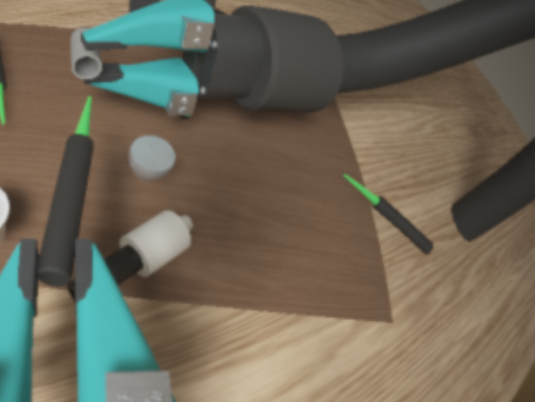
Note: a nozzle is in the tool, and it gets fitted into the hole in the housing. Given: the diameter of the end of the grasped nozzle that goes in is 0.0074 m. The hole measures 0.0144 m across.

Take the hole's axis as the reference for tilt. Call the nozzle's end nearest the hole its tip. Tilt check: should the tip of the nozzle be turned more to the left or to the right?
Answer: left
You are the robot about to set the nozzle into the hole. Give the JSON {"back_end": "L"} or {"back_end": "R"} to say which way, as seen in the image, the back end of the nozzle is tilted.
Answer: {"back_end": "L"}
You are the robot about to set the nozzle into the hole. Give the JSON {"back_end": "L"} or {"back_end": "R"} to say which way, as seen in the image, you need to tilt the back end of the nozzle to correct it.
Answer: {"back_end": "R"}
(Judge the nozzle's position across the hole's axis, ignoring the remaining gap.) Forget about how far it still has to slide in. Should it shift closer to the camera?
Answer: Yes
